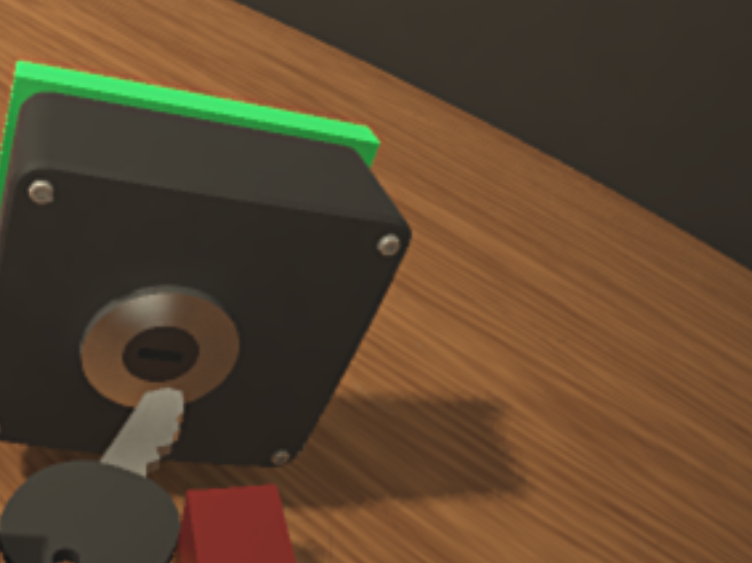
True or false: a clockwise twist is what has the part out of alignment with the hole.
False
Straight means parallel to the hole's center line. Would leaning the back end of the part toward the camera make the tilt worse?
Yes
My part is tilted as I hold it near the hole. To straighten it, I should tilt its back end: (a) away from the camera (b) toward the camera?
a
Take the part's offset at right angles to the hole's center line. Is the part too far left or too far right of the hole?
right
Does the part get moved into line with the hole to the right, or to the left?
left
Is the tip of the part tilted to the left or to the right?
The tip is tilted to the right.
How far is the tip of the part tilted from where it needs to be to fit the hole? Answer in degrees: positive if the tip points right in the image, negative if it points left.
+26°
